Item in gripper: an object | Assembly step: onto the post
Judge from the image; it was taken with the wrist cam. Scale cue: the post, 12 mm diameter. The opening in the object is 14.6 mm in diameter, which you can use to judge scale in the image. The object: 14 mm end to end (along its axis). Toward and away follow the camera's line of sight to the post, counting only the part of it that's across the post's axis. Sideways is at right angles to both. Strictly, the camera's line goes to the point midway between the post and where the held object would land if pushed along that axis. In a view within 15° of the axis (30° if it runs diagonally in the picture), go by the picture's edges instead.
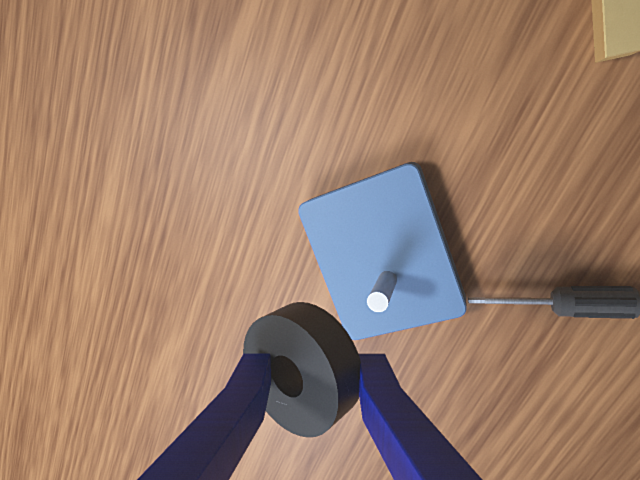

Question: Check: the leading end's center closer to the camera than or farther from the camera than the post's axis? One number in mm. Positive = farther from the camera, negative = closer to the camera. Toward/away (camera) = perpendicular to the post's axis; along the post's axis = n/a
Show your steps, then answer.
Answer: Leading end at (313, 358), post at (377, 302)
Gap along the axis ≈ 91.5 mm
Pushed straight on, it lands at (364, 275)
Its miss has a component of 17.7 px closer to the camera
Scale that way ≈ 1.63 px/mm
Offset = 17.7 / 1.63 = 10.9 mm
Answer: -10.9
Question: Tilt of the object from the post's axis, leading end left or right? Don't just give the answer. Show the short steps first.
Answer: Leading end at (313, 358)
10 mm back along its center line: (294, 371)
If it were straight, that would be at (303, 373)
The difference has a component of 9.7 px left
At about 2.99 px/mm, that's 9.7 / 2.99 = 3.2 mm
Its back end leans asin(3.2 / 10) = 19° that way, so its leading end points right
Answer: Right
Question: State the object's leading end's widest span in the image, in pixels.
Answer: 122 px
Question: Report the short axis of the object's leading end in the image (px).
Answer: 80 px
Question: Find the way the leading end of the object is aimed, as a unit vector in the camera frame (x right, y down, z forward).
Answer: [0.62, -0.20, 0.76]
